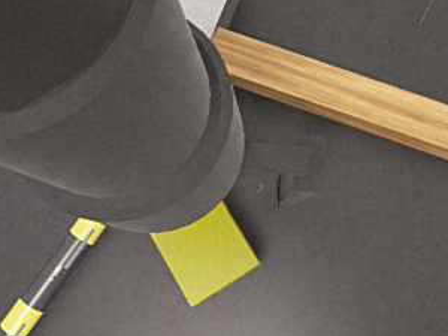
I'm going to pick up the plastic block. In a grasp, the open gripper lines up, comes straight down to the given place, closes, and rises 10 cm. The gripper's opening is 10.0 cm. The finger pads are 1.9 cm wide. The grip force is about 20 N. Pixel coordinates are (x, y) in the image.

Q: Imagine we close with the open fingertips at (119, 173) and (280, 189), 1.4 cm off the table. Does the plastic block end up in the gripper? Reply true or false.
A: false
